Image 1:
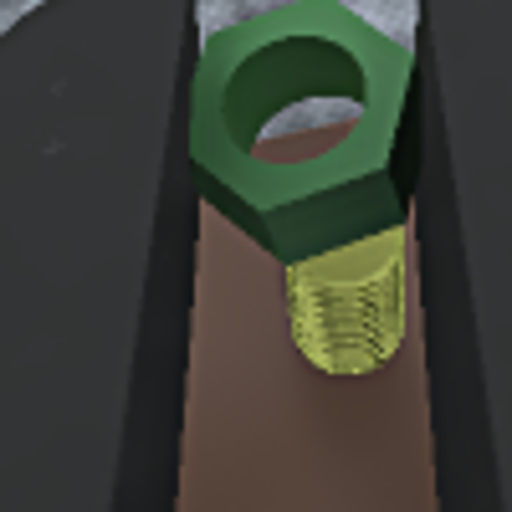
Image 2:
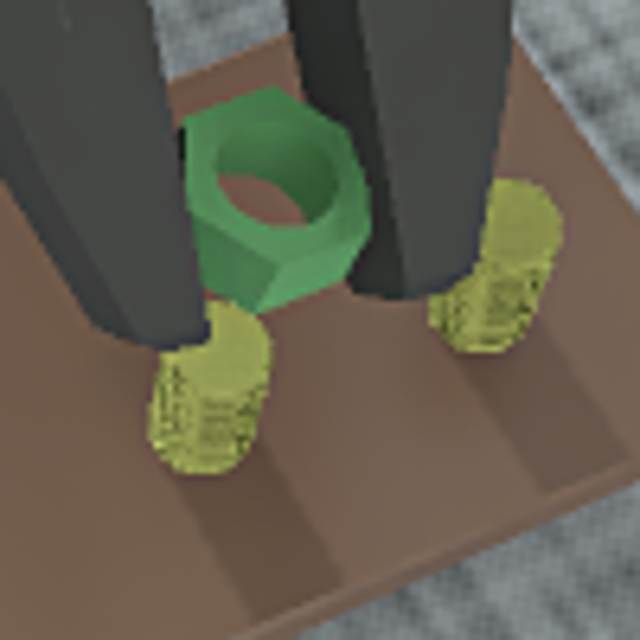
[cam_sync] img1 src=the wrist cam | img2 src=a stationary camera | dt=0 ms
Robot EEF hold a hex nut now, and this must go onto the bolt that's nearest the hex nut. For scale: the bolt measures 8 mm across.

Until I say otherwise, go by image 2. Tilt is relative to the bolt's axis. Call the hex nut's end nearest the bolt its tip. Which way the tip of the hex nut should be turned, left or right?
It should be turned to the right.

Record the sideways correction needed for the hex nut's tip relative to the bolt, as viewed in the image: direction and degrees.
Right, 9°

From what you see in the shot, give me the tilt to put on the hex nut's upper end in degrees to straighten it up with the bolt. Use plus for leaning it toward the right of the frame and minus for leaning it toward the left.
-9°

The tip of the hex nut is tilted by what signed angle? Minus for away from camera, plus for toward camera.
+4°

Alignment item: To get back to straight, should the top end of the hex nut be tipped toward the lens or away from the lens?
The top end should be tipped 4° toward the lens.

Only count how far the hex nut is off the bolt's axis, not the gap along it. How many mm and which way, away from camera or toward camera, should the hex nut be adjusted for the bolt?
2.5 mm toward the camera.
